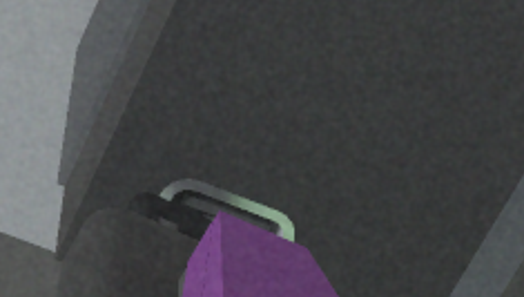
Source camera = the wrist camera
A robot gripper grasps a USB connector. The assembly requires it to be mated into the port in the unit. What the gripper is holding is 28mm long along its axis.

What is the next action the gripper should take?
Roll the USB connector 3° anticlockwise, as seen from its tail end. Shift the USB connector 2.8 mm to the right and 1.6 mm further from the camera. Then slide it straight in.
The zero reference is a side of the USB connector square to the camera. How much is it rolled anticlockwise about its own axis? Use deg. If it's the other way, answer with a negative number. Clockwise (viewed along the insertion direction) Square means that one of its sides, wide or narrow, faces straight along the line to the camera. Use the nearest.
-26
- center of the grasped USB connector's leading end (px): (185, 223)
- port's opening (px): (226, 220)
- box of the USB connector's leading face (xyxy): [128, 190, 241, 255]
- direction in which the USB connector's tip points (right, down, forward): [0.05, -0.41, 0.91]
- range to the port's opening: 10.0 cm
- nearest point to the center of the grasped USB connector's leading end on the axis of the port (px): (227, 241)
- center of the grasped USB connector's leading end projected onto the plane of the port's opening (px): (184, 202)
